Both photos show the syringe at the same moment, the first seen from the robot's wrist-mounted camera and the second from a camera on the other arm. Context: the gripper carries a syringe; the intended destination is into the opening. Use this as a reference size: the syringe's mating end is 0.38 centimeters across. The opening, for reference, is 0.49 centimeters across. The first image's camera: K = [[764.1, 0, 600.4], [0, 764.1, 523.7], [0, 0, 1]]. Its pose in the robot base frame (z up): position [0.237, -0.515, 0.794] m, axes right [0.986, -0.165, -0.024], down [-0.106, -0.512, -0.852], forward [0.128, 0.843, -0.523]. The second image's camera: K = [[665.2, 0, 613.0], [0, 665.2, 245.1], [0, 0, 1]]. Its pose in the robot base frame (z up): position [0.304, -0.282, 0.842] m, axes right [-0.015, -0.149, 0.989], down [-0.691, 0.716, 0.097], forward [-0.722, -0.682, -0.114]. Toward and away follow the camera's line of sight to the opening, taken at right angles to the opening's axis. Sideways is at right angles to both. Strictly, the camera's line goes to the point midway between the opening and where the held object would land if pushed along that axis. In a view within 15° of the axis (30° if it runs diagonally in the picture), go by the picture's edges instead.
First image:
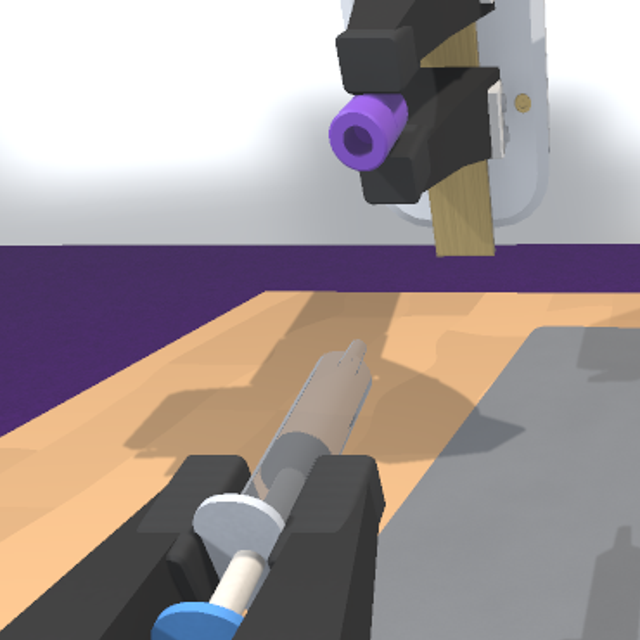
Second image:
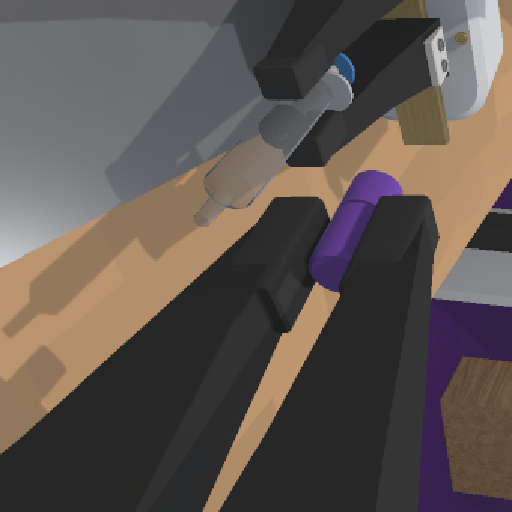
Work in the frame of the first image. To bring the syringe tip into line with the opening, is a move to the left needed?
yes
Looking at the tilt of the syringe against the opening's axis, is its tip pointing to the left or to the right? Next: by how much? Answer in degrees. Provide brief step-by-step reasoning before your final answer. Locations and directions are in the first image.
Tip at [359, 346]
50 mm back along its center line: [278, 505]
If it were straight, that would be at [292, 505]
The difference has a component of 12.3 px to the left
At about 7.33 px/mm, that's 12.3 / 7.33 = 1.7 mm
Its rear end leans asin(1.7 / 50) = 2° that way, so its tip points to the right
So: right, 2°
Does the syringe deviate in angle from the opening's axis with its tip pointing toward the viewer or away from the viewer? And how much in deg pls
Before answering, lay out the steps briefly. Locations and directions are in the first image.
If it were straight, the syringe would be seen about 30° from end-on
It's seen about 31° from end-on
Its rear end leans 31 - 30 = 1° away from the viewer, so its tip points toward the viewer
So: toward, 1°
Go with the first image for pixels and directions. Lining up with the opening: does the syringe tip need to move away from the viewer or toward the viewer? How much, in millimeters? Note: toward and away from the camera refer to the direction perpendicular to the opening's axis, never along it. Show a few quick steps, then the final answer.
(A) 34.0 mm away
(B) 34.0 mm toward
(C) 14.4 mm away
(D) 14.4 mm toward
The first image: tip at [359, 346], opening at [358, 141]
The second image: tip at [201, 221], opening at [378, 190]
Let g be the gap along the axis, d the offset away from the first image's camera, and s the offset to the right in the first image
s ≈ 15.8 mm
In the first image it looks 29.2 mm out along the axis: 0.32 g + 0.93 d - 0.16 s = 29.2
In the second image it looks -19.9 mm out along the axis: 0.63 g - 0.72 d + 0.28 s = -19.9
Solving: g = 0.3 mm, d = 34.0 mm
So: B
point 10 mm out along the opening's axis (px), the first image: [345, 158]
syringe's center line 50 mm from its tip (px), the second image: [297, 110]
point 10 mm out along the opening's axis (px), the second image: [391, 161]
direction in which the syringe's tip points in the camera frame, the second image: [0.00, 0.60, -0.80]
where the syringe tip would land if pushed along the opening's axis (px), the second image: [200, 222]
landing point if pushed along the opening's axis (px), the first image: [359, 345]
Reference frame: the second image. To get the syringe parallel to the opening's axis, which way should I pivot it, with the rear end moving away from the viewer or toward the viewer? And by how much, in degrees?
toward, 2°
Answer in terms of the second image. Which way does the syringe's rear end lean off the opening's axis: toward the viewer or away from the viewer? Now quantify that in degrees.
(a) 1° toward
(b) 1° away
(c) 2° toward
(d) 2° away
d
